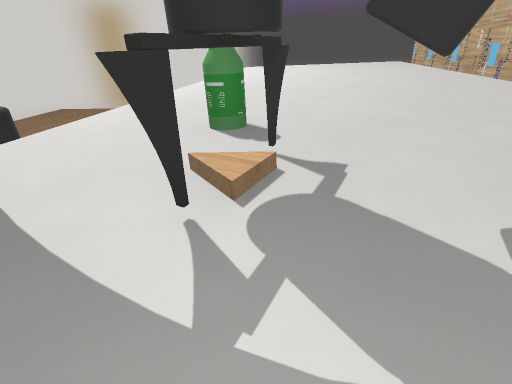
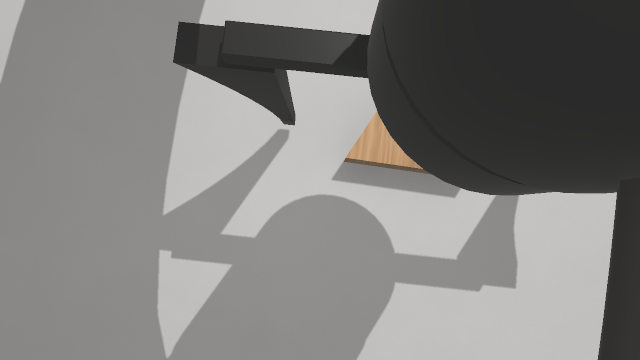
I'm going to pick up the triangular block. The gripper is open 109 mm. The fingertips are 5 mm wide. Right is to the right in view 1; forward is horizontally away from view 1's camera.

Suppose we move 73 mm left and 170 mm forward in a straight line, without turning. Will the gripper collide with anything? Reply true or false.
true
